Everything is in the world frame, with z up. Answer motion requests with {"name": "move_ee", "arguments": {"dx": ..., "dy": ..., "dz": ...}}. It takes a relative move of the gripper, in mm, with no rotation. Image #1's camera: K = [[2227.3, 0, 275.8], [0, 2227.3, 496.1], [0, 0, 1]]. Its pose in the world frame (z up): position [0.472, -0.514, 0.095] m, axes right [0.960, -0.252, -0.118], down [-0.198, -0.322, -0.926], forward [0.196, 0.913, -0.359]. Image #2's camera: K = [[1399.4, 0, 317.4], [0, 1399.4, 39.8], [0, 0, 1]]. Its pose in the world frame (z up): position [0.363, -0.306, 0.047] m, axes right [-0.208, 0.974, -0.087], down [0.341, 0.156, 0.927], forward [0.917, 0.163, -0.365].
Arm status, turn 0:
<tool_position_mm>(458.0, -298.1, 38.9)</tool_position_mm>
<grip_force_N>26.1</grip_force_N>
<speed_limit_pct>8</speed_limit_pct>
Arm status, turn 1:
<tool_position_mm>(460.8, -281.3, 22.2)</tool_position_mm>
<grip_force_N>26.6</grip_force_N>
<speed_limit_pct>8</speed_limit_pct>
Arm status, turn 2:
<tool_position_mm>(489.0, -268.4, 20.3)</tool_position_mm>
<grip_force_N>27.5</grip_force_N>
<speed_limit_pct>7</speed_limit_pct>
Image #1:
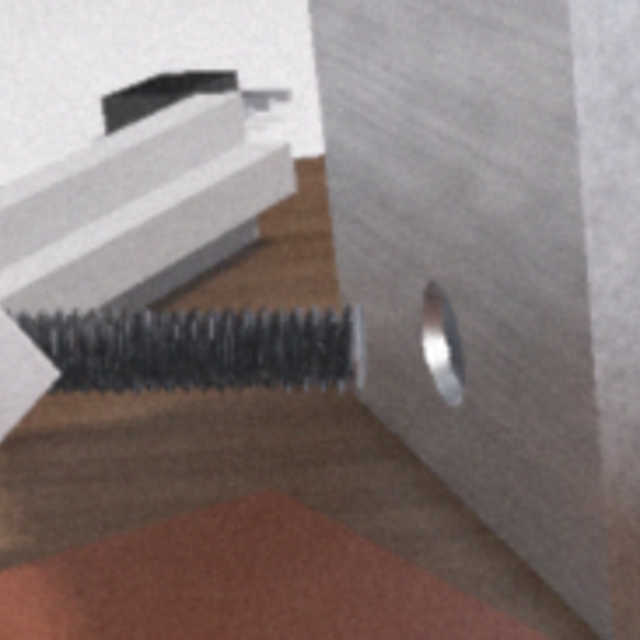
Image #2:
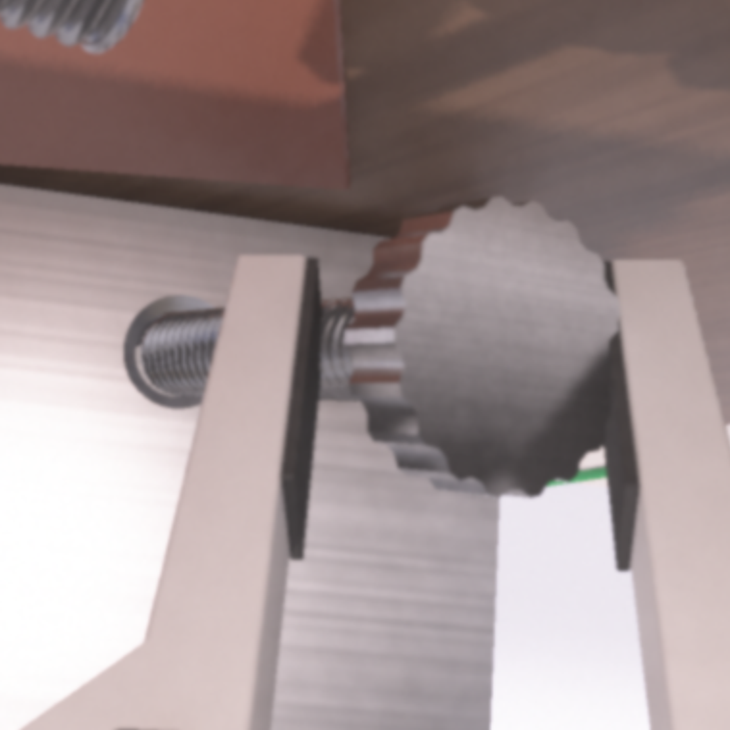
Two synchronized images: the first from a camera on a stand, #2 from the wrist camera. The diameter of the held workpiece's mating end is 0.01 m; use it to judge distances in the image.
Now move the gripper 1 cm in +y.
{"name": "move_ee", "arguments": {"dx": 0.0, "dy": 10.0, "dz": 0.0}}
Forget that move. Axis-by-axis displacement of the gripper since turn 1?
(28.2, 12.9, -1.9)
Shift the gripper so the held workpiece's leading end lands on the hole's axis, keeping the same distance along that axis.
{"name": "move_ee", "arguments": {"dx": 0.0, "dy": 1.3, "dz": -1.7}}
